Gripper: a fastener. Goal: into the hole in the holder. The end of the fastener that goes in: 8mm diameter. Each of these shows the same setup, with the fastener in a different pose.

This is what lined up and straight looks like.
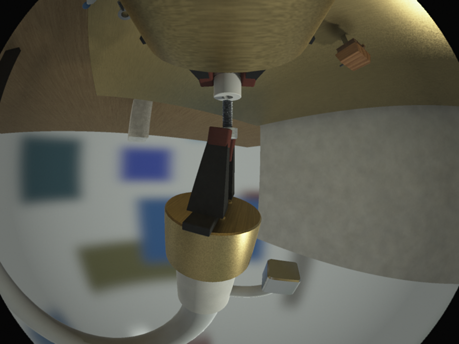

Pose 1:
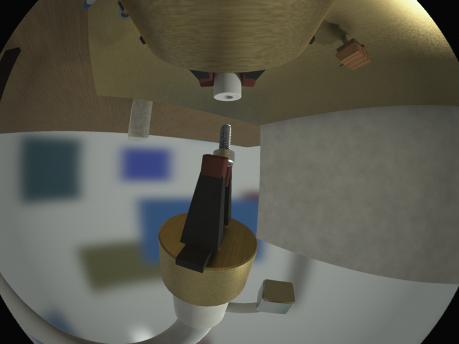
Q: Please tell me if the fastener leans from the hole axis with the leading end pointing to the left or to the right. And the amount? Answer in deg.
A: right, 3°
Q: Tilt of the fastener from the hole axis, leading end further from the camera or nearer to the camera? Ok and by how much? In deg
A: further, 25°
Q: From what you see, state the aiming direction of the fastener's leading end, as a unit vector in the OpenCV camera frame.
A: [0.06, -0.96, 0.26]

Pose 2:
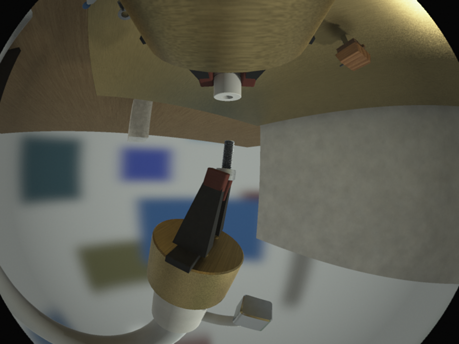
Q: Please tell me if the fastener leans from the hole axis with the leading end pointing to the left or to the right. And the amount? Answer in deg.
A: right, 7°
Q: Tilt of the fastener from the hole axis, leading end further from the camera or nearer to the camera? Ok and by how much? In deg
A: further, 12°
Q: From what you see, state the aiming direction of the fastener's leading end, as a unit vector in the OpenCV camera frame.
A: [0.12, -0.99, 0.04]

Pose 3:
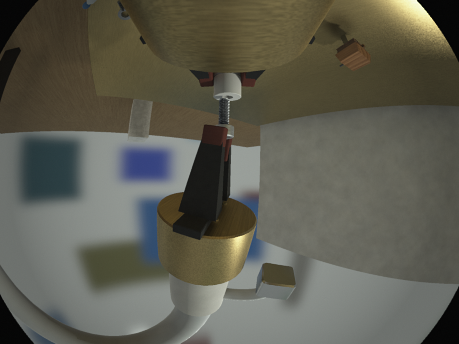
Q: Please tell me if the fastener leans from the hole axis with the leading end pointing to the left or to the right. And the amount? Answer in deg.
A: right, 1°
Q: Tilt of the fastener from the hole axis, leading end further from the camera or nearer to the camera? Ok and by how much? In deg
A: further, 8°
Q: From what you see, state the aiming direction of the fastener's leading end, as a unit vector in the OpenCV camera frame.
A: [0.02, -1.00, -0.02]

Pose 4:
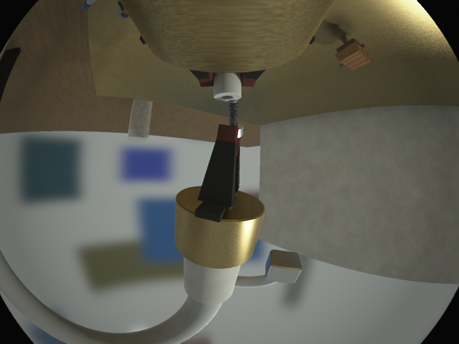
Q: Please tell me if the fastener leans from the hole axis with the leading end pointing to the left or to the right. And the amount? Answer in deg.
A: left, 2°
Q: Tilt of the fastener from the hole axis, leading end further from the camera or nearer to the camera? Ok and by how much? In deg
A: nearer, 31°
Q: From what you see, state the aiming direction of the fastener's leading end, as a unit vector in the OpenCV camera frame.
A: [-0.05, -0.76, -0.64]

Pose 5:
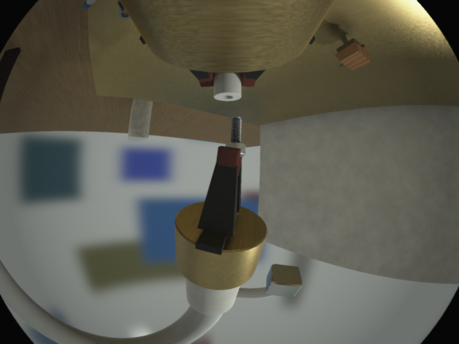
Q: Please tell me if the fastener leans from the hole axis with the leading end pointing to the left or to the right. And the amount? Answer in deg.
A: right, 2°
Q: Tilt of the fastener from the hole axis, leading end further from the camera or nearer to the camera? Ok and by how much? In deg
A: further, 13°
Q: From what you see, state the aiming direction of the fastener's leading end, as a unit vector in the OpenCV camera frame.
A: [0.04, -1.00, 0.06]

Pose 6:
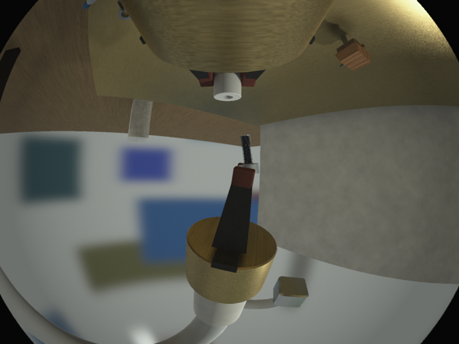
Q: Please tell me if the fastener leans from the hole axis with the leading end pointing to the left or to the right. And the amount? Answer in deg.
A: left, 7°
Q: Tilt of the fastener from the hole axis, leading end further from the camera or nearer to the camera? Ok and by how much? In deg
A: further, 3°
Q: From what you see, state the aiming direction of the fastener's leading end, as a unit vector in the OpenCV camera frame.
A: [-0.12, -0.99, -0.11]

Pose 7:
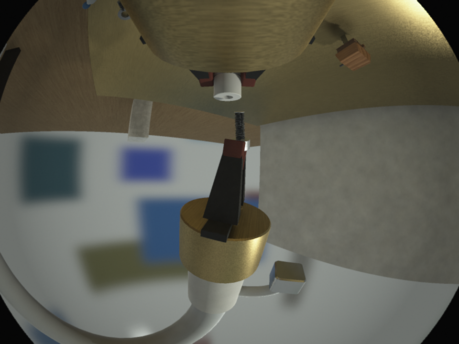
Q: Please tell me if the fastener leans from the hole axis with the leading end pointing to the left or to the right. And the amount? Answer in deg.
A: left, 2°
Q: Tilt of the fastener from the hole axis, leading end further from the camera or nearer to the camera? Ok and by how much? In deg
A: nearer, 18°
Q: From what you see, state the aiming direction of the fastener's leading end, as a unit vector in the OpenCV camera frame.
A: [-0.05, -0.89, -0.46]
